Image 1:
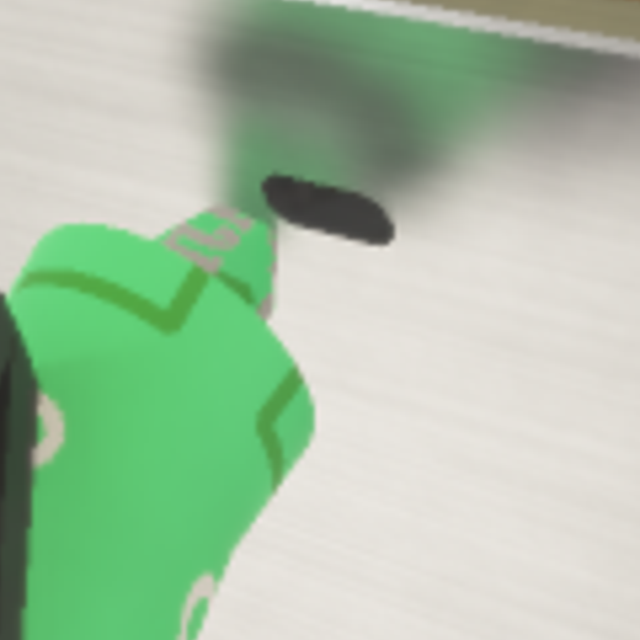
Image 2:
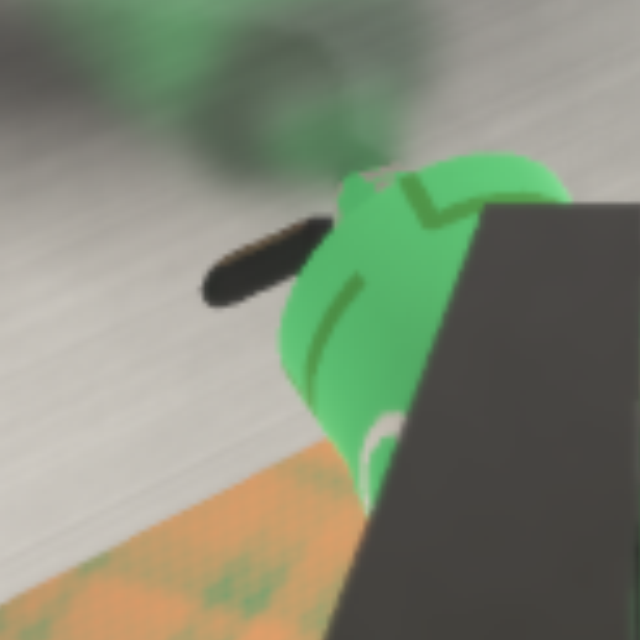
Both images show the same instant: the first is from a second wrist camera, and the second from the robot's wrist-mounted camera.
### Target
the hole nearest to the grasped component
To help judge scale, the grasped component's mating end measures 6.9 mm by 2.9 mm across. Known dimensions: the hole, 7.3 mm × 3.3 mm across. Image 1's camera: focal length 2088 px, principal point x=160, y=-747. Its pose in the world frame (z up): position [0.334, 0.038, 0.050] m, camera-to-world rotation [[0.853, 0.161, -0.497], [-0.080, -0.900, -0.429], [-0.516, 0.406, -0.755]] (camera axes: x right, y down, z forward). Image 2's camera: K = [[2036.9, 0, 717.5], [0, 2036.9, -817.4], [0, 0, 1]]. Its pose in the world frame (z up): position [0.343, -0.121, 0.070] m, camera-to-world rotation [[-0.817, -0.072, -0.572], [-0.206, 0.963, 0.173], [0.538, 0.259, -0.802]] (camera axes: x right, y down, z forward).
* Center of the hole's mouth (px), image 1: x=327, y=210
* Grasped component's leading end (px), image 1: x=244, y=225
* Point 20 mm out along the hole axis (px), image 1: x=102, y=579
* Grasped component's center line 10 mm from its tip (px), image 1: x=138, y=389
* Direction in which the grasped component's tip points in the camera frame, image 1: [0.52, -0.41, 0.75]
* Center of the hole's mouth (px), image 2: x=271, y=261
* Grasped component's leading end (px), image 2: x=370, y=182
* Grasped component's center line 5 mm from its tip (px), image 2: x=411, y=248
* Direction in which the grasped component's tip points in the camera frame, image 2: [-0.54, -0.26, 0.80]
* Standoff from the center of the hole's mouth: 0.2 mm
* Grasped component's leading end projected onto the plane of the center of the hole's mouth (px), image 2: x=369, y=180
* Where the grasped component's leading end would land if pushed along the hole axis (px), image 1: x=245, y=222
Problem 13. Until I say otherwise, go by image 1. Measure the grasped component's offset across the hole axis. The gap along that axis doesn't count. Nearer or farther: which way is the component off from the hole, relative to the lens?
Farther
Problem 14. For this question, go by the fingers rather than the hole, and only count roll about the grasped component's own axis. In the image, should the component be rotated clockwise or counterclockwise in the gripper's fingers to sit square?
counterclockwise
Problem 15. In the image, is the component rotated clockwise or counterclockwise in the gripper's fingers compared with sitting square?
clockwise
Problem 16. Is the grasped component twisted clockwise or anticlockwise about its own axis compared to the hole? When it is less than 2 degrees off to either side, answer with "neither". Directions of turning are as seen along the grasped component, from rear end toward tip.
Clockwise
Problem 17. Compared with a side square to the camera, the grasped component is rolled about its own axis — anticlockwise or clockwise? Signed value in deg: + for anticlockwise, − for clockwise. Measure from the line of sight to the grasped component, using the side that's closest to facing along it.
25
